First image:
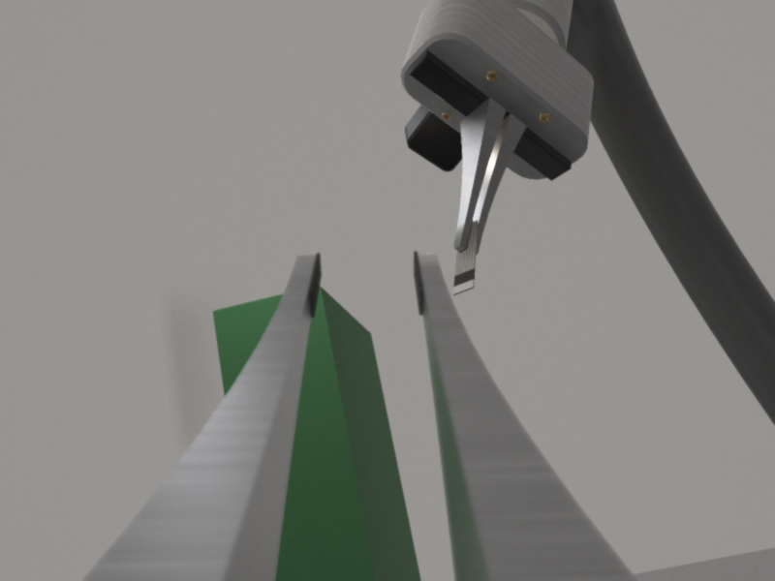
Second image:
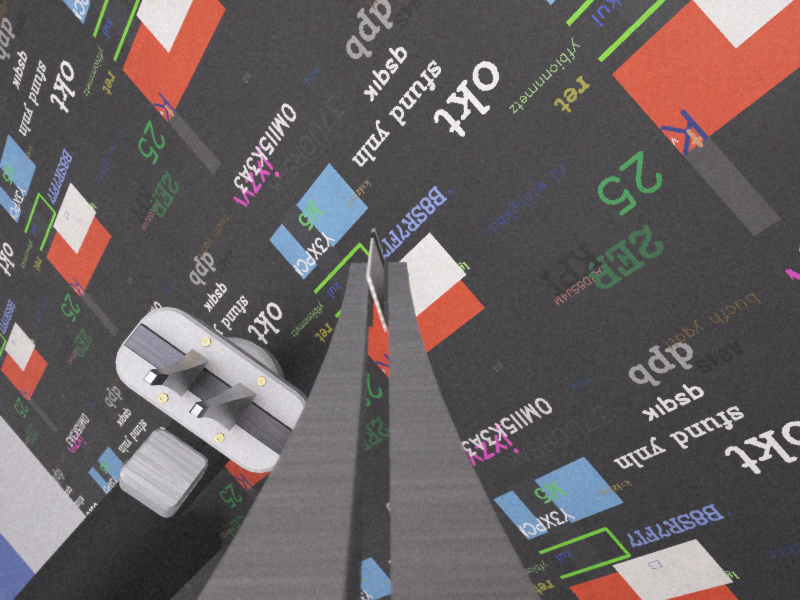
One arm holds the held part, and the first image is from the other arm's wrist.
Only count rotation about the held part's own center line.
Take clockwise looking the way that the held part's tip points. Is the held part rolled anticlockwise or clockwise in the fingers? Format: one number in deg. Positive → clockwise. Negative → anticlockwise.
-16
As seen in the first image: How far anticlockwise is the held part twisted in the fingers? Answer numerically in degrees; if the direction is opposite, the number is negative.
-16
